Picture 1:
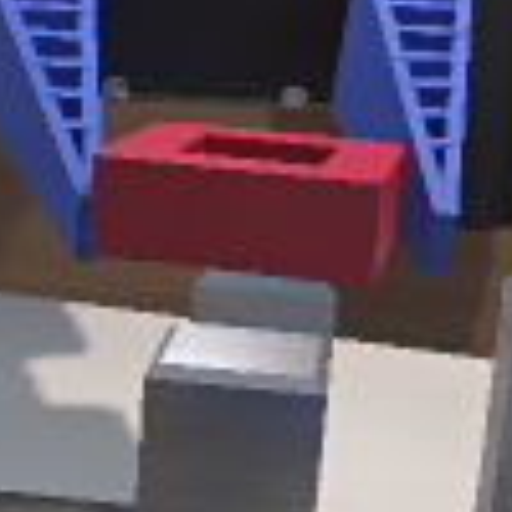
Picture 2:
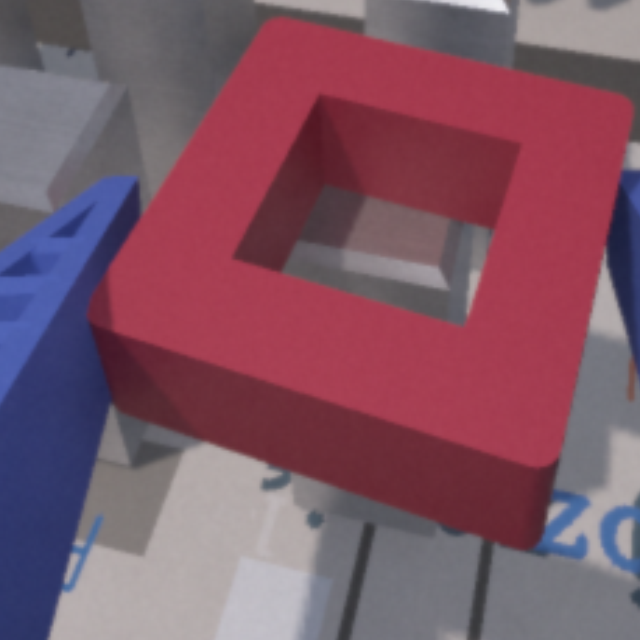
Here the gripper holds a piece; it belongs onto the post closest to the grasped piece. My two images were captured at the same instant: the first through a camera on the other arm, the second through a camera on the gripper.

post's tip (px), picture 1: [270, 264]
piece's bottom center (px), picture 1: [252, 243]
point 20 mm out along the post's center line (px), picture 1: [282, 117]
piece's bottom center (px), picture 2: [384, 289]
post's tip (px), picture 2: [377, 189]
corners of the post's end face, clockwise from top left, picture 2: [323, 121], [466, 145], [438, 267], [280, 237]
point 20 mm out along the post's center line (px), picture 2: [376, 51]
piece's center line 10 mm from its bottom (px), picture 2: [384, 224]
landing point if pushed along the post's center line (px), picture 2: [384, 290]
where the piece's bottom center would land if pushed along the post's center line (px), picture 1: [252, 244]

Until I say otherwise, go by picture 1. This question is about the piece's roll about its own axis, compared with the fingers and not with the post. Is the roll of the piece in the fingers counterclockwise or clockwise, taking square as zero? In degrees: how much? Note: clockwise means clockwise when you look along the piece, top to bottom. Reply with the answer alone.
clockwise, 20°

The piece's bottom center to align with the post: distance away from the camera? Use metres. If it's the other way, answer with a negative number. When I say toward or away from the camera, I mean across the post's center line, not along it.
-0.0120

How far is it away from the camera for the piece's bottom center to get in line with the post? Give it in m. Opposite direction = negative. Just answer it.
-0.0120

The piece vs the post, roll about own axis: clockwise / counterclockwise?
clockwise
